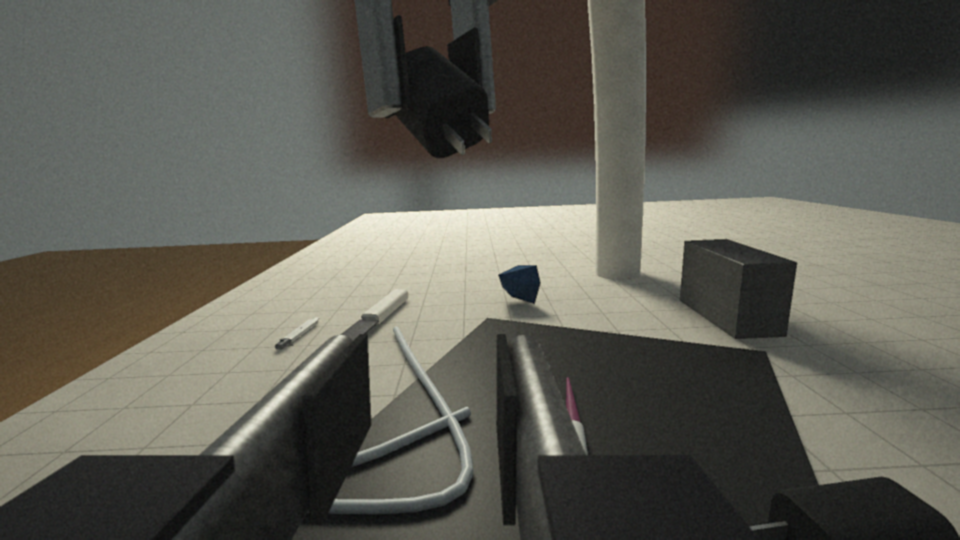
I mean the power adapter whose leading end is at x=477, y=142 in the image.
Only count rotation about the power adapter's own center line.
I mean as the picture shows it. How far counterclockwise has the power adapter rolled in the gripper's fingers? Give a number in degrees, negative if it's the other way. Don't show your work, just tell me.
23

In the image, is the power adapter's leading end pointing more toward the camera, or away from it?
toward

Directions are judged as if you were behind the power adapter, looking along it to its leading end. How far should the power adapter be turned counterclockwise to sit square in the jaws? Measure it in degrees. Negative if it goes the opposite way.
23
